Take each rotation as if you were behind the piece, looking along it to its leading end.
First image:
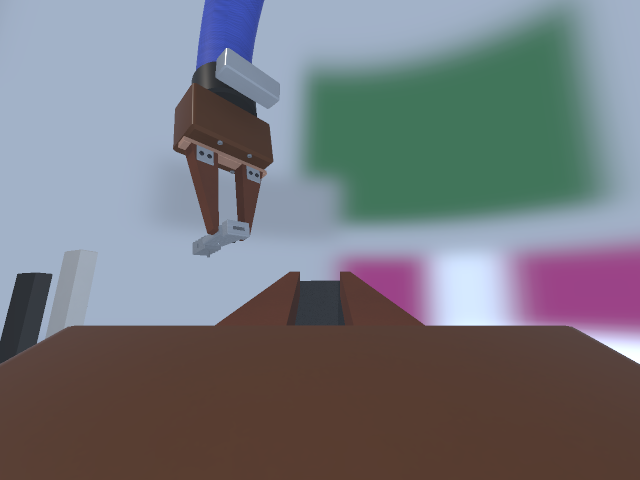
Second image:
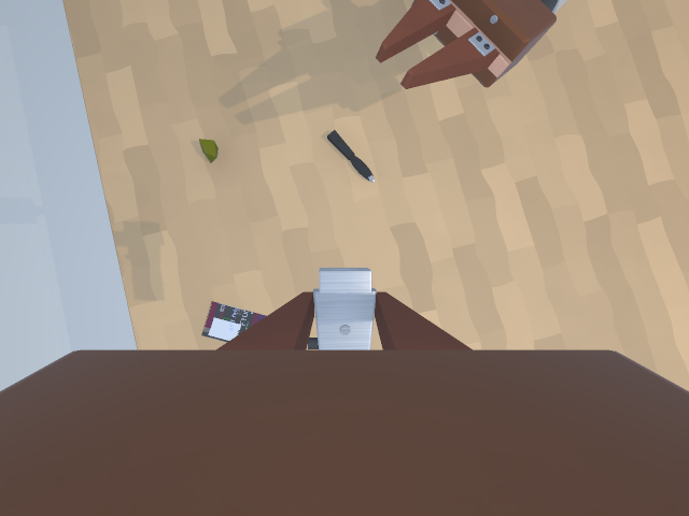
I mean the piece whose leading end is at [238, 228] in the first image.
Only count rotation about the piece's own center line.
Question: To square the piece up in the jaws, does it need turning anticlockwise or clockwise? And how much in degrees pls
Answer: Anticlockwise, 4°
